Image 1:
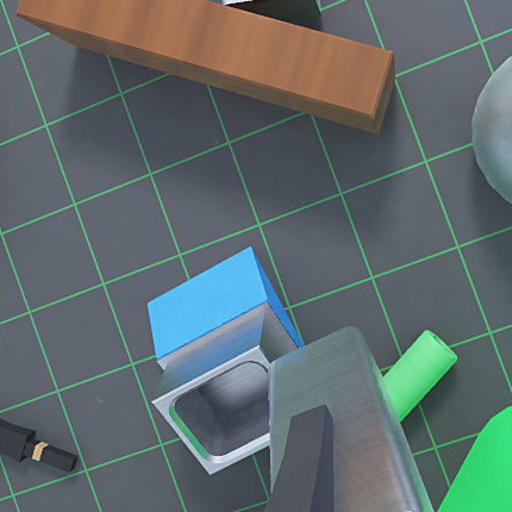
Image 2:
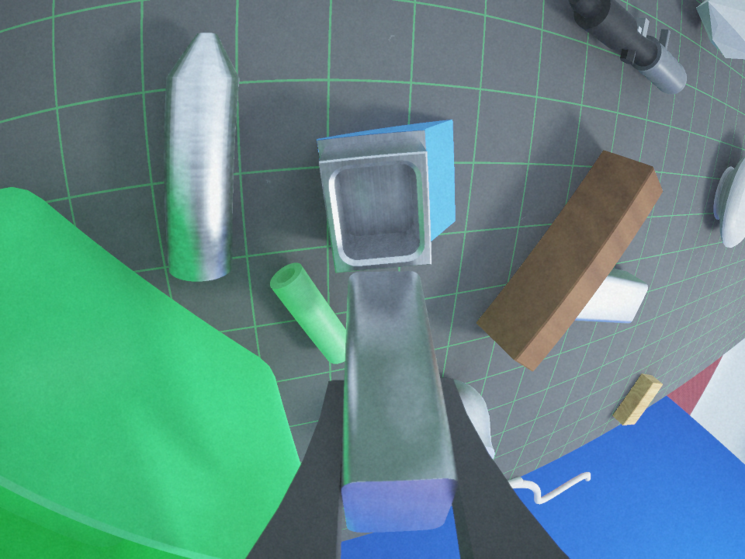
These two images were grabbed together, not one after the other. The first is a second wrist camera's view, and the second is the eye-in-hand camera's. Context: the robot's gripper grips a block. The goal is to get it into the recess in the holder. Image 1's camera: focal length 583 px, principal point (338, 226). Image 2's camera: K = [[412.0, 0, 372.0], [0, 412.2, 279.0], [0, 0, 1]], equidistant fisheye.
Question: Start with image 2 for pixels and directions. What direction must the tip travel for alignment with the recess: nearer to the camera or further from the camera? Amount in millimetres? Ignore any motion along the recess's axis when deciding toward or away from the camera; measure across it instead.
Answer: Nearer, 25.4 mm
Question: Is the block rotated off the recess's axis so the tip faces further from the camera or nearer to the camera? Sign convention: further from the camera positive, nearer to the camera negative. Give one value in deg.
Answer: -5
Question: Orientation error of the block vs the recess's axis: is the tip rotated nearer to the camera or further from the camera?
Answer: Nearer
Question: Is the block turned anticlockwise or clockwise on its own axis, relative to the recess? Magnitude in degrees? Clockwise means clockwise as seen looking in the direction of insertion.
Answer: Clockwise, 5°
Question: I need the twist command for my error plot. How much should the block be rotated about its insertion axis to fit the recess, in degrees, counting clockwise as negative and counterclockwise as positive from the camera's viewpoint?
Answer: 5°
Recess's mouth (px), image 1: (233, 413)
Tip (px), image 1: (326, 375)
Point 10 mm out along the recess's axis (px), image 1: (228, 441)
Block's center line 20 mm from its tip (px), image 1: (337, 427)
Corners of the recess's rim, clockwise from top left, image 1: (167, 406), (255, 360), (298, 421), (212, 464)
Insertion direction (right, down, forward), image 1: [-0.05, -0.32, 0.95]
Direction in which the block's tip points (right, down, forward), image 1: [-0.13, -0.28, 0.95]
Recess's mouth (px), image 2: (378, 215)
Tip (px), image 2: (384, 307)
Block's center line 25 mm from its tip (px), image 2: (389, 377)
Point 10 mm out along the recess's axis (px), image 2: (379, 231)
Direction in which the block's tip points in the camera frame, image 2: [-0.02, -0.57, 0.82]
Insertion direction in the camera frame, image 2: [-0.02, -0.50, 0.86]
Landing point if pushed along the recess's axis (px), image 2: (383, 302)
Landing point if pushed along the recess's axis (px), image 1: (326, 369)
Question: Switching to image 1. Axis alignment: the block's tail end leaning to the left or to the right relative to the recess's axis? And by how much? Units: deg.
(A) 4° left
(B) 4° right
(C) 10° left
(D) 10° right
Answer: B
